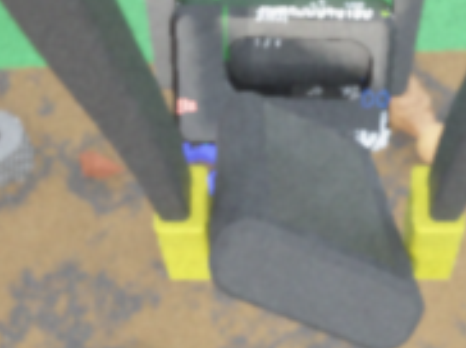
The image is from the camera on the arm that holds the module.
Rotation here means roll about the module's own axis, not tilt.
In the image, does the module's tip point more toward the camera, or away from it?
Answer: Away
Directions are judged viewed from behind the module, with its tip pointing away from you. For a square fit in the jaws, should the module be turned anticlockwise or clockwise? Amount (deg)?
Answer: Anticlockwise, 25°
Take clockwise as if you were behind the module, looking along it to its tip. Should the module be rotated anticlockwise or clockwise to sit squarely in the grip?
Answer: Anticlockwise
